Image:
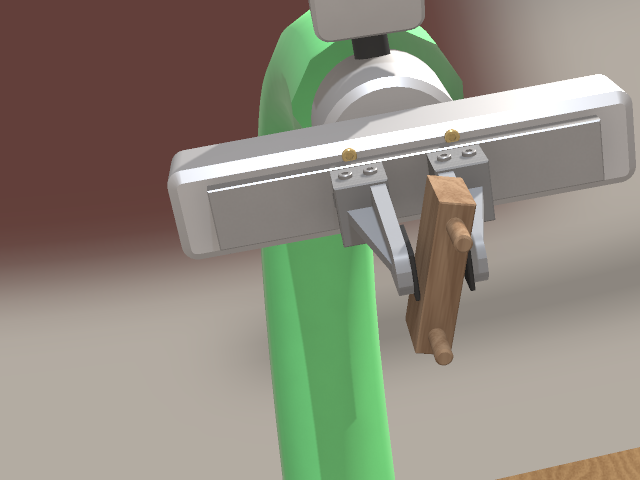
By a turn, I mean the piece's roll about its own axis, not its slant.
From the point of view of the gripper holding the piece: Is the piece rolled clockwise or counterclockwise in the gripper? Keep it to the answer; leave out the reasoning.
counterclockwise
